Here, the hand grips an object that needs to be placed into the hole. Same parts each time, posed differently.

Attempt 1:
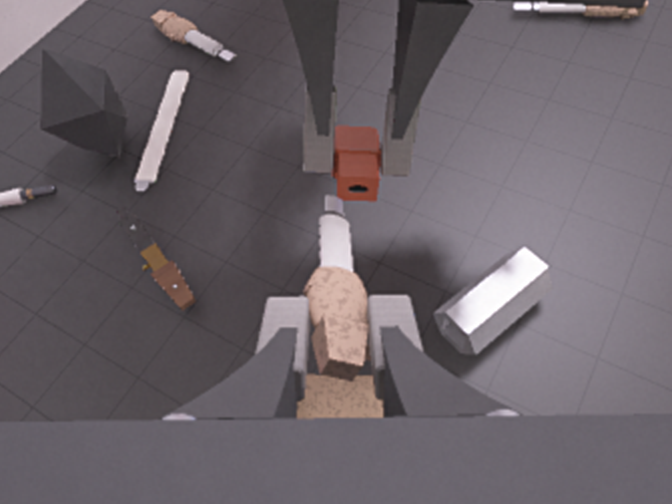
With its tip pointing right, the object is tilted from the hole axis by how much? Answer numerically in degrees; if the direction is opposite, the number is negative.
-1
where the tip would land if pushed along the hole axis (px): [333, 180]
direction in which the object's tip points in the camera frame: [-0.02, -0.66, 0.75]
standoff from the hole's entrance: 9.0 mm

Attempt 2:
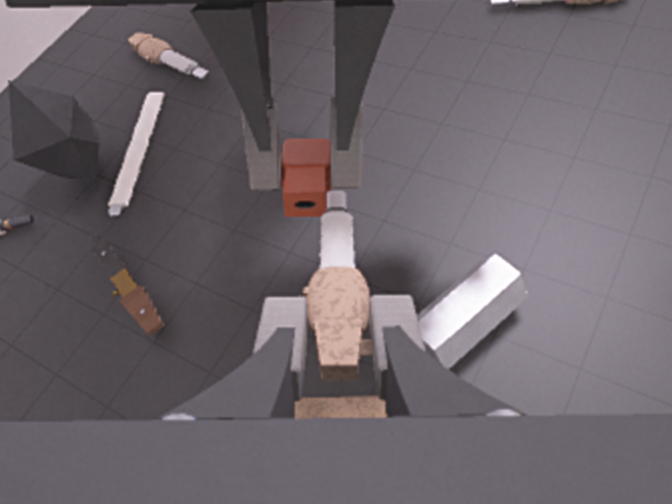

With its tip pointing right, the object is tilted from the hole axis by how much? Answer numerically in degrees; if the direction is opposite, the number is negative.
0
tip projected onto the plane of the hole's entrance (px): [336, 192]
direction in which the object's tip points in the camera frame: [0.00, -0.69, 0.72]
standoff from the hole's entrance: 0.2 mm

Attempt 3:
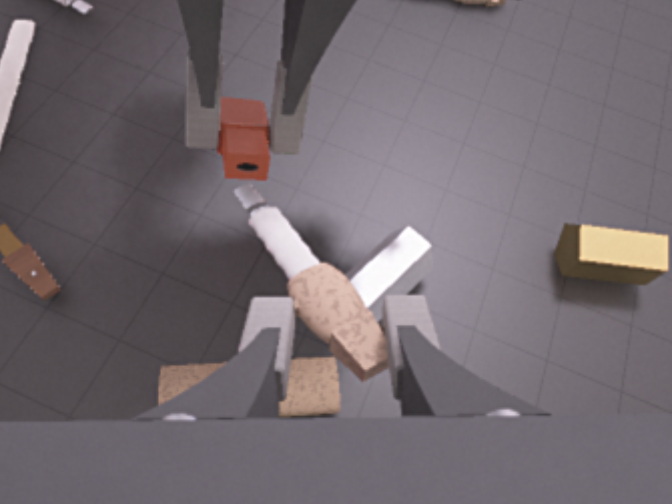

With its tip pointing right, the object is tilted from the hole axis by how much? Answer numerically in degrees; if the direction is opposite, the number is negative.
-21
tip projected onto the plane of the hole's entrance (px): [238, 160]
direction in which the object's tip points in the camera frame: [-0.53, -0.68, 0.50]
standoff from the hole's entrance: 12.4 mm

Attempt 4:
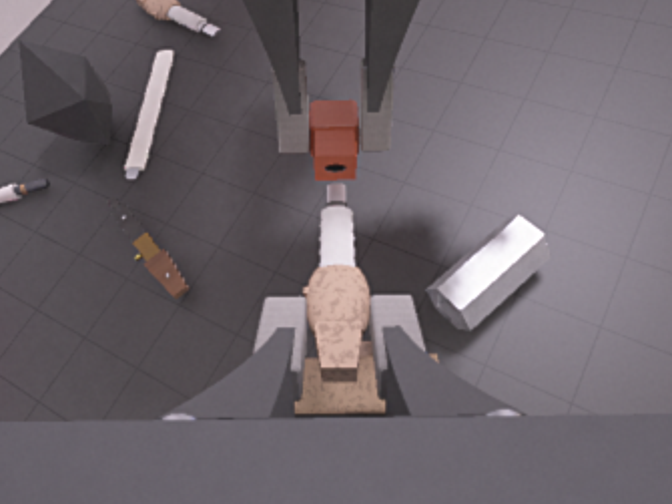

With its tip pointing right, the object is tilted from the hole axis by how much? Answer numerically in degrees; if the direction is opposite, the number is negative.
1
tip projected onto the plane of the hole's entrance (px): [335, 168]
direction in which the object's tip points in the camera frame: [0.00, -0.73, 0.69]
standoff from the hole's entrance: 8.1 mm

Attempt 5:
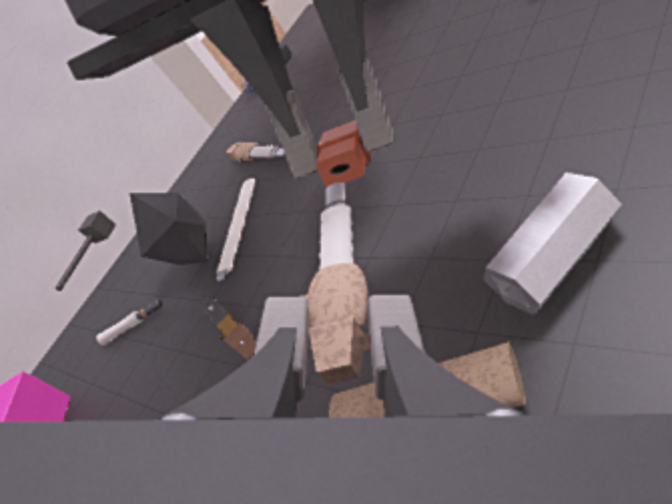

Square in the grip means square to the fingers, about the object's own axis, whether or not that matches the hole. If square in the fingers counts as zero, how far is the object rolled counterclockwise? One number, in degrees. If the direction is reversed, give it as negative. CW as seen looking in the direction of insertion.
22

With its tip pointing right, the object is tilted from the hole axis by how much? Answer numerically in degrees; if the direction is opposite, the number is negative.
-10
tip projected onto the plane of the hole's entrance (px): [339, 172]
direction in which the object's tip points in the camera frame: [0.00, -0.73, 0.69]
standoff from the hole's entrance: 10.7 mm

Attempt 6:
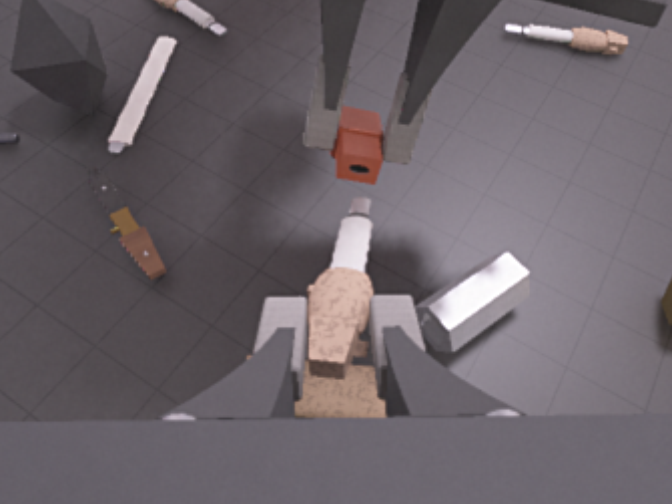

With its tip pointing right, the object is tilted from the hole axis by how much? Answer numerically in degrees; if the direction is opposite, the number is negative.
9
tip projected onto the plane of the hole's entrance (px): [359, 179]
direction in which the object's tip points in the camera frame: [0.16, -0.65, 0.74]
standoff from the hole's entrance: 10.6 mm

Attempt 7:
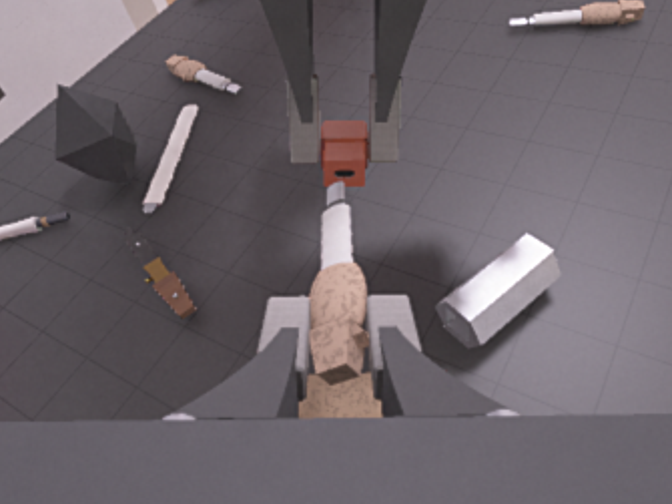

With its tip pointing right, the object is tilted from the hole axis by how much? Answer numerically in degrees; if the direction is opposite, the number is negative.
-1
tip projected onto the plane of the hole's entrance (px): [335, 167]
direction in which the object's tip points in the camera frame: [0.00, -0.73, 0.69]
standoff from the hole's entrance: 11.4 mm
